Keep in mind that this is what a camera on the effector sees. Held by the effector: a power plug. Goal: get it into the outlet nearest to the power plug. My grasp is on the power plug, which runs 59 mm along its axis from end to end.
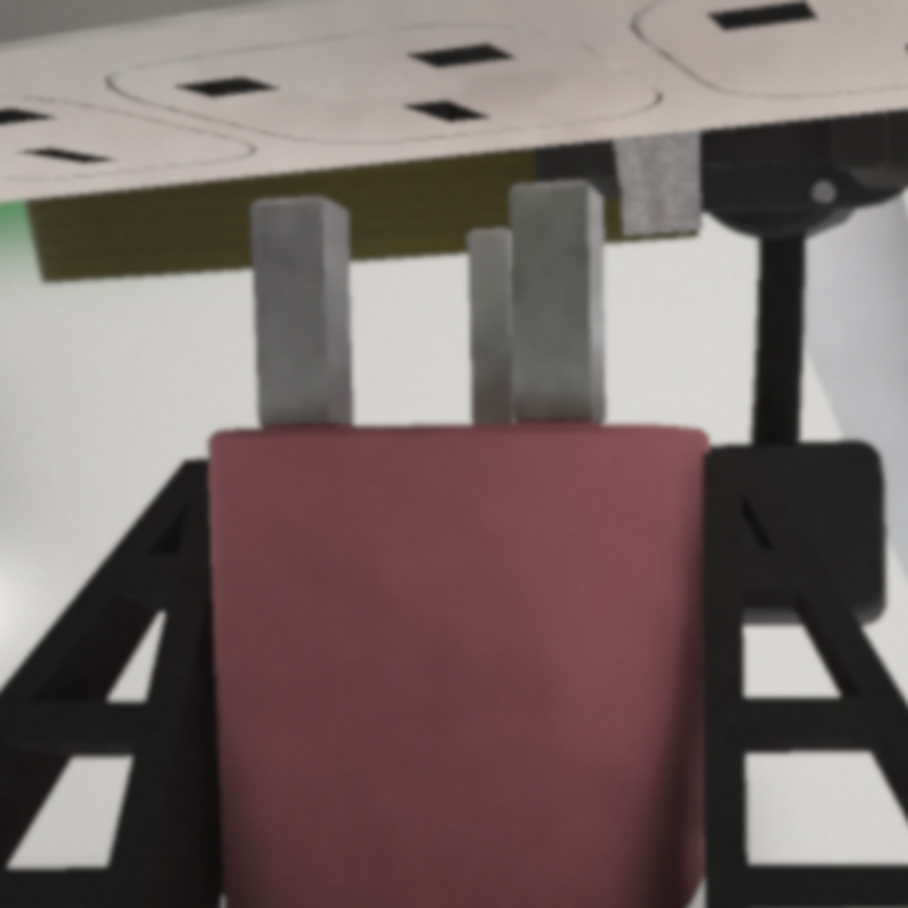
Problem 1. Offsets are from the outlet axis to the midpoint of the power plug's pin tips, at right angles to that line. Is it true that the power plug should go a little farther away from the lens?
Yes
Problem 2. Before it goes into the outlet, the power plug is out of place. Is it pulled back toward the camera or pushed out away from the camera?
Pulled back
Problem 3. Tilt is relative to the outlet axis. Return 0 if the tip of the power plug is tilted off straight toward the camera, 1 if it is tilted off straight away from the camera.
1
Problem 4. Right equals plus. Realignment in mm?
-5.0 mm
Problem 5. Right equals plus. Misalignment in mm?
5.0 mm
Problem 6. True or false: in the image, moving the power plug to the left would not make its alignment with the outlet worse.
True
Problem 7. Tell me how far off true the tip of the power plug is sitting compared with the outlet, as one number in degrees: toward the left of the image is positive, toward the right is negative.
-3°
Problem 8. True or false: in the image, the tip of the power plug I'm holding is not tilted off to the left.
True
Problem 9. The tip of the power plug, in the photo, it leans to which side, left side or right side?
right
